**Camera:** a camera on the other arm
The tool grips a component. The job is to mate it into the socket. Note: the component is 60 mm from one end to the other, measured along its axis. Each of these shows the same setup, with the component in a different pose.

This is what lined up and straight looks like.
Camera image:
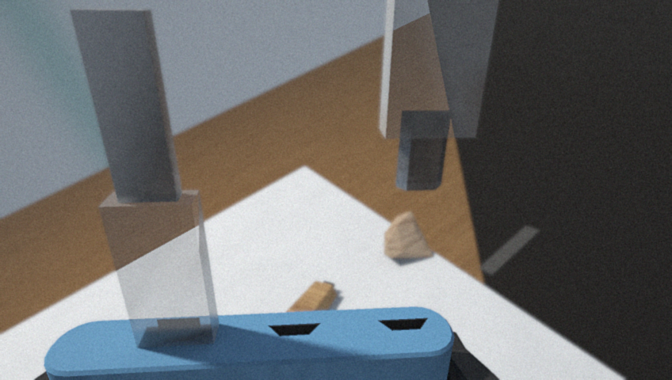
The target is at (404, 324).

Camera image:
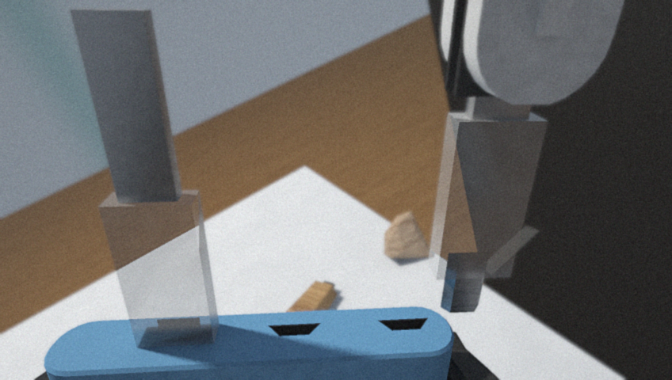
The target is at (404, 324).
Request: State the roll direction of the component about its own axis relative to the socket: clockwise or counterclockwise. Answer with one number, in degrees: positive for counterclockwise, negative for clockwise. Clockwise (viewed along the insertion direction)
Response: 0
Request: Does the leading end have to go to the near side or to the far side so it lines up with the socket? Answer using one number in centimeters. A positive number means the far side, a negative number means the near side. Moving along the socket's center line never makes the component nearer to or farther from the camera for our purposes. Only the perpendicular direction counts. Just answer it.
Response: -0.4

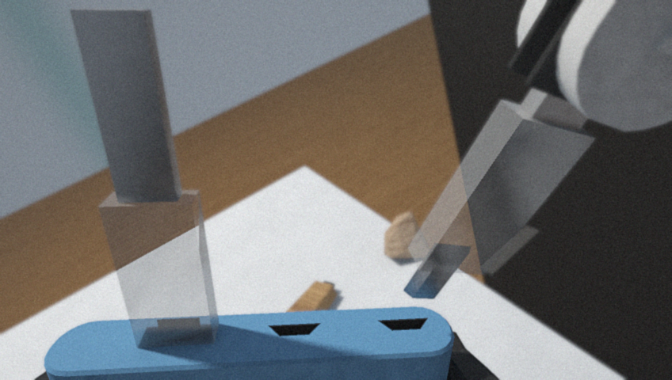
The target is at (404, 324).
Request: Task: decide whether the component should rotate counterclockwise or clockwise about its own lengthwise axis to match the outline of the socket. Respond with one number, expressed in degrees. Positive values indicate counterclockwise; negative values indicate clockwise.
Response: -11

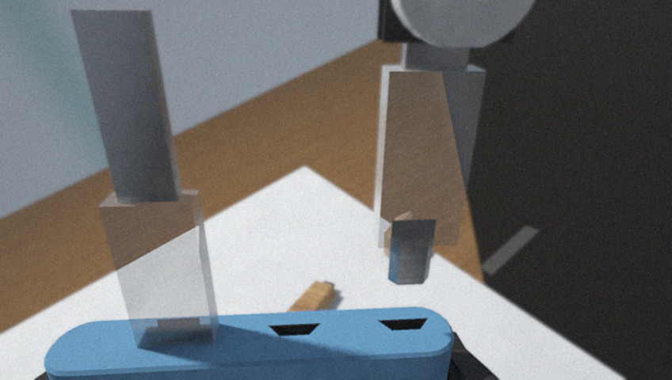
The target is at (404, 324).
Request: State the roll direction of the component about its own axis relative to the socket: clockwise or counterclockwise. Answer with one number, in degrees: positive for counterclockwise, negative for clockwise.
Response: 0
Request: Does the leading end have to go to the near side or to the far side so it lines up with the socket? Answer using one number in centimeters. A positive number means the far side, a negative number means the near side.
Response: 0.0

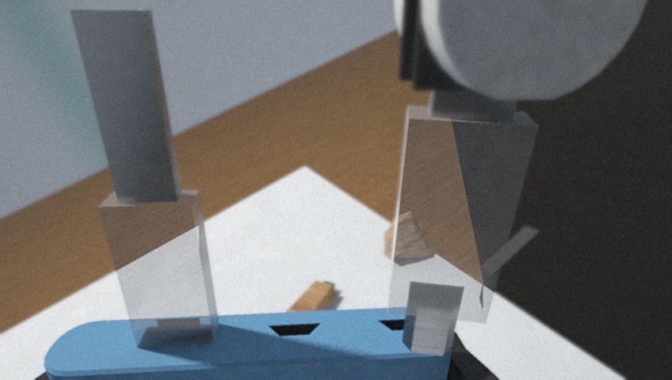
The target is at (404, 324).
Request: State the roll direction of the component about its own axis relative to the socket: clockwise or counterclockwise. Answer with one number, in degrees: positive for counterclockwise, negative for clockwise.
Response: -12
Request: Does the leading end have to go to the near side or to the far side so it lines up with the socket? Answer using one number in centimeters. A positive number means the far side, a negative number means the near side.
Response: 1.2
